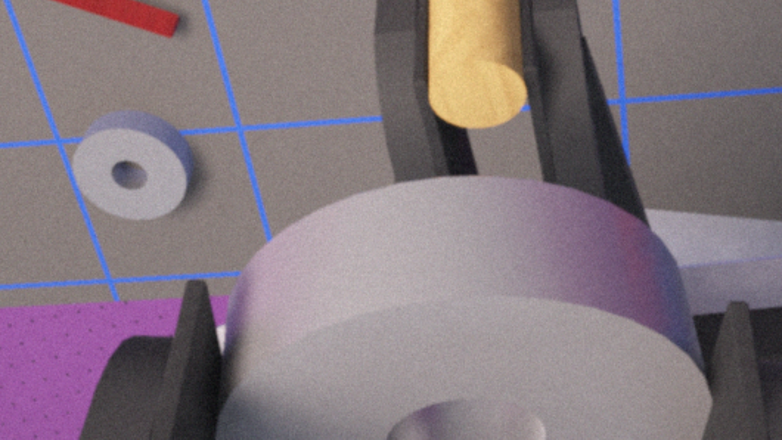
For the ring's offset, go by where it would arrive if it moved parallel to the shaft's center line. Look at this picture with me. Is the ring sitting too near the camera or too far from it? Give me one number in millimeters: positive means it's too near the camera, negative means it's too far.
+2.3 mm
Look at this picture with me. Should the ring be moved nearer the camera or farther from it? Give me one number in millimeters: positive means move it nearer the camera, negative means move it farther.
-2.3 mm
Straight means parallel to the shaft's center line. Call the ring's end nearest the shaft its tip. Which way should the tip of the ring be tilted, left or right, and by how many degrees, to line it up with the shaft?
Right, 3 degrees
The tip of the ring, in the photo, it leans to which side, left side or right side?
left
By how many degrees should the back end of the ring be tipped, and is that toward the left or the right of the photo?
3°, toward the left.
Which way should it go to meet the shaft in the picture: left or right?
Right
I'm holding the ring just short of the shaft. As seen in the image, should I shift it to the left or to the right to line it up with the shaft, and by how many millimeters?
To the right, 2.2 mm
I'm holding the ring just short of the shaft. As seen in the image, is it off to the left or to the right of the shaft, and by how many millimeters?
To the left, 2.2 mm
